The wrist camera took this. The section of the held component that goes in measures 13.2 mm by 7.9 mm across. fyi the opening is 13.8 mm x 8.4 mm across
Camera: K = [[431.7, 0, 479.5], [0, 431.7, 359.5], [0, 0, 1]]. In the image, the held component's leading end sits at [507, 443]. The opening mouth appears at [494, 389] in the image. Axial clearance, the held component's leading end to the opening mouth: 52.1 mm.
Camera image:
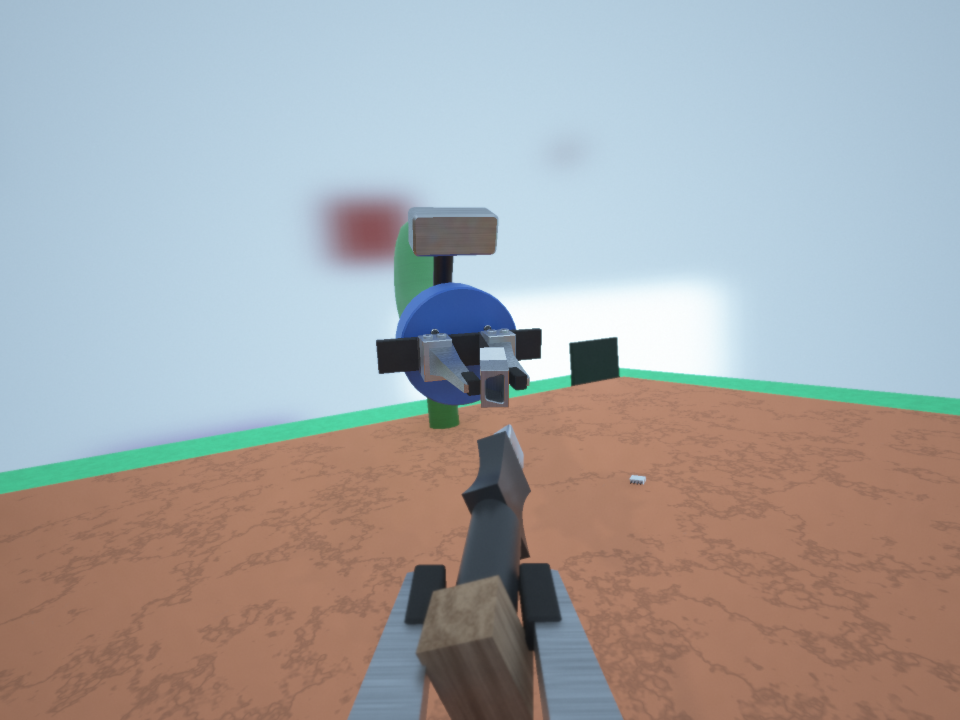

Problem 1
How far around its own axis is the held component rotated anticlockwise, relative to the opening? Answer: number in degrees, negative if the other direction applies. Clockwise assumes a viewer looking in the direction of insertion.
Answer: 22
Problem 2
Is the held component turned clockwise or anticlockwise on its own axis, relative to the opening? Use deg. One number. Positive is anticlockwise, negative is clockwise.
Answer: 22
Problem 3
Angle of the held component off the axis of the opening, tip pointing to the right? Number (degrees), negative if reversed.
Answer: 7
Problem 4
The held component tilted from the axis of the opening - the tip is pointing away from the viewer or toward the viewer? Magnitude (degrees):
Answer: 1° away
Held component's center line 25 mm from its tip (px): [502, 482]
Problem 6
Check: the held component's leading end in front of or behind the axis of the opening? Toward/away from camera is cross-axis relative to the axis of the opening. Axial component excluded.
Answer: Behind
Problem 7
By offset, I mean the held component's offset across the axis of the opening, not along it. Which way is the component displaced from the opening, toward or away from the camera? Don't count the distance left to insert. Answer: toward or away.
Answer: away
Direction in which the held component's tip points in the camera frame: [0.12, -0.27, 0.95]
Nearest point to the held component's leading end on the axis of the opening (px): [500, 440]
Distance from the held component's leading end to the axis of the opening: 2.5 mm
